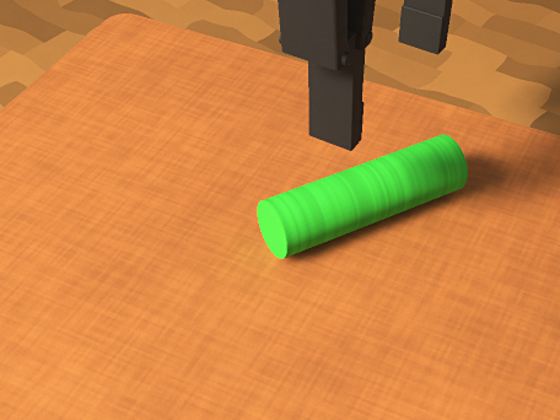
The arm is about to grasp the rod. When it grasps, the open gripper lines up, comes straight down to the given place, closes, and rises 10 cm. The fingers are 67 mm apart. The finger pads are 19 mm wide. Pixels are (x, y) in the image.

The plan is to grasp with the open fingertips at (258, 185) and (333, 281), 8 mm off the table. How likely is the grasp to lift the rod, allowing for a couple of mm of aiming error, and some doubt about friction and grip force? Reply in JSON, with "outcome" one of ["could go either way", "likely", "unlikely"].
{"outcome": "likely"}
